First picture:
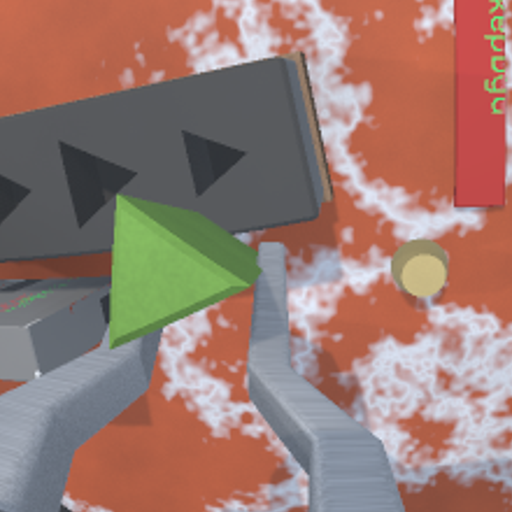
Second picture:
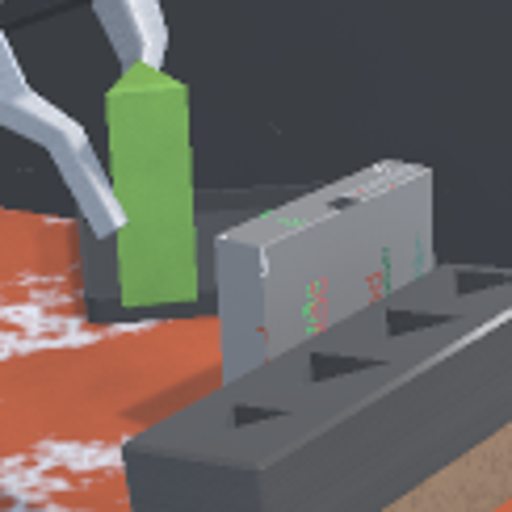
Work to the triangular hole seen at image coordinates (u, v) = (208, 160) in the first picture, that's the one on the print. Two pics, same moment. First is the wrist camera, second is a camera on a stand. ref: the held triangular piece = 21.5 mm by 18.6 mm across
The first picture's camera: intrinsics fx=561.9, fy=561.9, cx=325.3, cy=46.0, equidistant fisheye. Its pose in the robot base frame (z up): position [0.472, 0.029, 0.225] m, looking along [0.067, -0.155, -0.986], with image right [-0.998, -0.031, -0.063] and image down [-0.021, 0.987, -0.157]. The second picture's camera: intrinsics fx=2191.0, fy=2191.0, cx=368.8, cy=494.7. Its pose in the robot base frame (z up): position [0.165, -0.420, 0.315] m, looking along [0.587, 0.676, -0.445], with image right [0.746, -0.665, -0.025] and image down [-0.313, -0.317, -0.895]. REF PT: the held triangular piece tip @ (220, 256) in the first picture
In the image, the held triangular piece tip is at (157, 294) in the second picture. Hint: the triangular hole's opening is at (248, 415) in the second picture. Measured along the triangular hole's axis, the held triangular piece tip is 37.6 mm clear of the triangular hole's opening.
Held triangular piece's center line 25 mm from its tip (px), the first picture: (205, 261)
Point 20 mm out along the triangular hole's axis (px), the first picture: (190, 171)
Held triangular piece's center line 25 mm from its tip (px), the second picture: (152, 219)
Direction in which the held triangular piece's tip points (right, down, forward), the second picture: [0.00, 0.78, 0.62]
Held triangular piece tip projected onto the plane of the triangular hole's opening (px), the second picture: (177, 417)
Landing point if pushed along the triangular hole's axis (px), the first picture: (247, 219)
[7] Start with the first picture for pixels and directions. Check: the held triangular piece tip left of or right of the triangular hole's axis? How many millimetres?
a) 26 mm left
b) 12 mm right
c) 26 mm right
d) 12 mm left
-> b
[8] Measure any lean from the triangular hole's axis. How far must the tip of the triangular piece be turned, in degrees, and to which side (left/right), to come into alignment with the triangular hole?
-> 6 degrees, right
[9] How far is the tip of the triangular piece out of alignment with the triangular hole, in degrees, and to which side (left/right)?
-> 6 degrees, left
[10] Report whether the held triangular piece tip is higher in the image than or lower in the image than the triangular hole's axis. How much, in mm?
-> Lower, 18 mm
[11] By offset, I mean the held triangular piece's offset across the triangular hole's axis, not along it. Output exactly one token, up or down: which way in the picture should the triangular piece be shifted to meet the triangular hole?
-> up
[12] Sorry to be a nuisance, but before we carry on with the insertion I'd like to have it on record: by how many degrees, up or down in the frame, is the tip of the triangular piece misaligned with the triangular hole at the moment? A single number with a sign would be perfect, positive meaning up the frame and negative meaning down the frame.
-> -16°
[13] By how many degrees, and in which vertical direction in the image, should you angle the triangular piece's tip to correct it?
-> 16° up
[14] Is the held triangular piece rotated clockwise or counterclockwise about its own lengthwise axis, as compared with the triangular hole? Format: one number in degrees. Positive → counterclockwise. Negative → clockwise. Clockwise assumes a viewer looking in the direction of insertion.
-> -14
